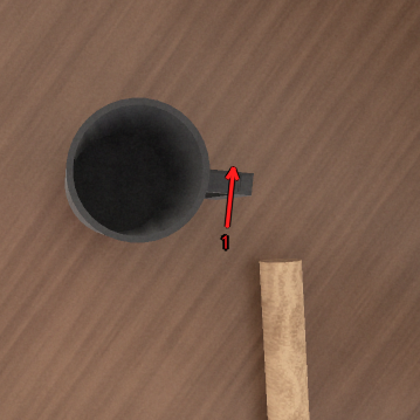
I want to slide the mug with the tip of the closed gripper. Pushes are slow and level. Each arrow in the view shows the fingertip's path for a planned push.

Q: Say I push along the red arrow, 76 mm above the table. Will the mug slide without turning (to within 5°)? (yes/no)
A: no
